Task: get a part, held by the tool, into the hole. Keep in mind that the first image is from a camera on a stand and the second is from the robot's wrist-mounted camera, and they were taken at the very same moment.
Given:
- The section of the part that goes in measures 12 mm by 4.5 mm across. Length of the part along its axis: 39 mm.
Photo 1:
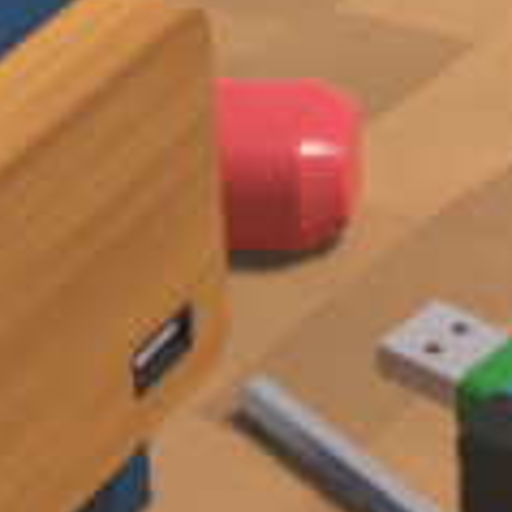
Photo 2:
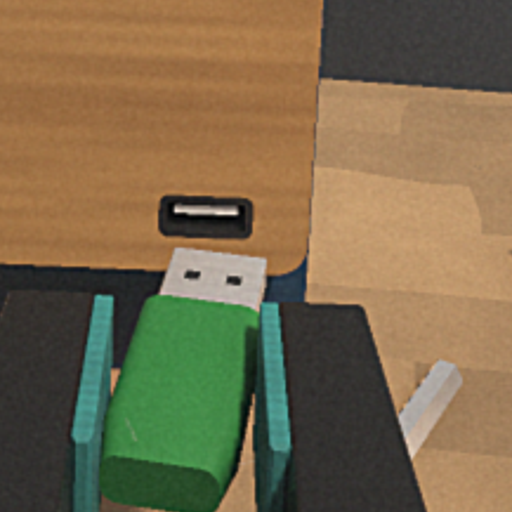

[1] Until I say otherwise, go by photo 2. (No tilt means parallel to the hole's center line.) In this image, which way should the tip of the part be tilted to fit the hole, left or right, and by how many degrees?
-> Left, 10 degrees
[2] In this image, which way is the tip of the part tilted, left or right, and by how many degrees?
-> Right, 10 degrees
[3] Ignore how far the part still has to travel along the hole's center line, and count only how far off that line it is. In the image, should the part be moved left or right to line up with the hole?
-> Left
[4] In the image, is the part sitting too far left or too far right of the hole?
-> Right
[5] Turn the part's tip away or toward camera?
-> away
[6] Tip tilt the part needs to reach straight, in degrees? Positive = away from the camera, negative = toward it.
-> +7°
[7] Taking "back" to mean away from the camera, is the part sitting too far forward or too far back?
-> too far forward
